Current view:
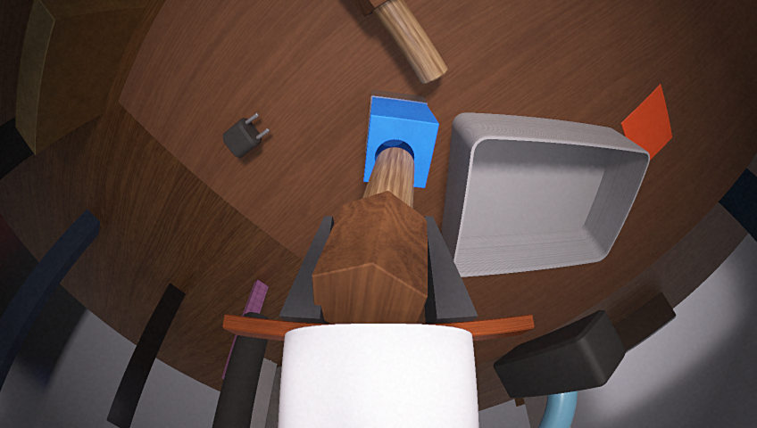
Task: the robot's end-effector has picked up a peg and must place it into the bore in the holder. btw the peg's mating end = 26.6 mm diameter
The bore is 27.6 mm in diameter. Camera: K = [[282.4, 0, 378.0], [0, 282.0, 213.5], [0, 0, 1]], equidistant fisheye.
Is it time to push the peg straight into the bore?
No. Tilt the peg's rear end 7° to the right and 4° away from the viewer, pivoting on its leading end. Shift the peg 3 mm toward the viewer. Then guide it straight in.
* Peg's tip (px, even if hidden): [395, 165]
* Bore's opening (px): [394, 157]
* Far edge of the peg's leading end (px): [396, 181]
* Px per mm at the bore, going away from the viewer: 1.3
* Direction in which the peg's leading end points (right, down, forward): [0.13, -0.54, 0.83]
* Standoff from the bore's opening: 6 mm
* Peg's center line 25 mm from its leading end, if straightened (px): [397, 183]
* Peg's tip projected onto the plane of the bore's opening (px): [394, 161]
